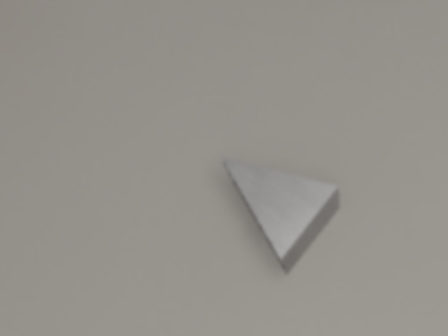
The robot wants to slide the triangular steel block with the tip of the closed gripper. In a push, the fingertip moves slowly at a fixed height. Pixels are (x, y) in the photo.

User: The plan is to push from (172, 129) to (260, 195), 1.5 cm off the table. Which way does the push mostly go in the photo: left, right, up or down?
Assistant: right

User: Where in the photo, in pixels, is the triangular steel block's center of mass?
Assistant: (283, 211)

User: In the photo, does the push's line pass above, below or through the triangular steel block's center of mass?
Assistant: Through it

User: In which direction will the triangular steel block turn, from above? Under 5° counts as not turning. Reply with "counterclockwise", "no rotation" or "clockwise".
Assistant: no rotation
